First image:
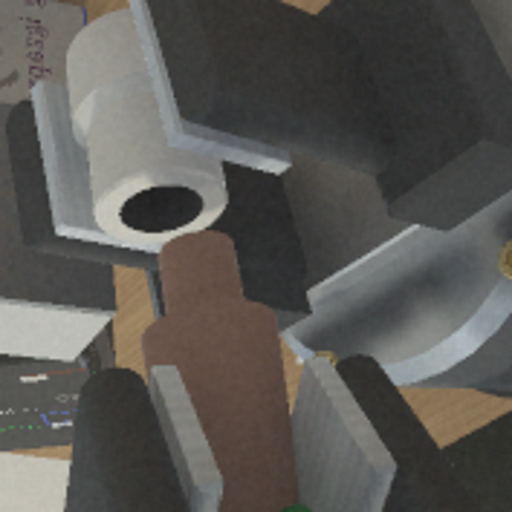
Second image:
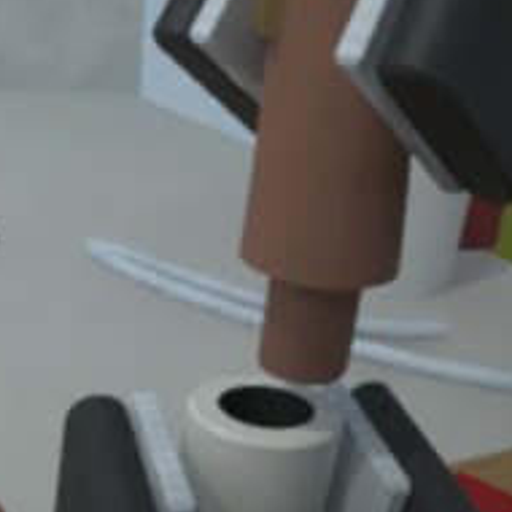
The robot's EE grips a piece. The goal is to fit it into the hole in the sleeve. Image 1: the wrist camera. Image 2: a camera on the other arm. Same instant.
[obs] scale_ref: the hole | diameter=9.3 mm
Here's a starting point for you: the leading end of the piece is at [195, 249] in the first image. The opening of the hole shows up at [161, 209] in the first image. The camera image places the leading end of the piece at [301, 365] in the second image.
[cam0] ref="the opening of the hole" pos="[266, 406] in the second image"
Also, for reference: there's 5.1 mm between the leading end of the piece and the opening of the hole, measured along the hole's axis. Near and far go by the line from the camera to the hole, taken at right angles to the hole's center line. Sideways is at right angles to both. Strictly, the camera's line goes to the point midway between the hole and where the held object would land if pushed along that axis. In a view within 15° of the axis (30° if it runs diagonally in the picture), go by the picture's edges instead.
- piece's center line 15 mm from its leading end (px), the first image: [216, 380]
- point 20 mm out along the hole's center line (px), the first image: [183, 379]
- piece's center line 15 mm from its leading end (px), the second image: [327, 198]
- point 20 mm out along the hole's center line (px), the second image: [298, 191]
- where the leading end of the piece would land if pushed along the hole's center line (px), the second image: [291, 418]
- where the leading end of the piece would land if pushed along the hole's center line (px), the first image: [189, 209]
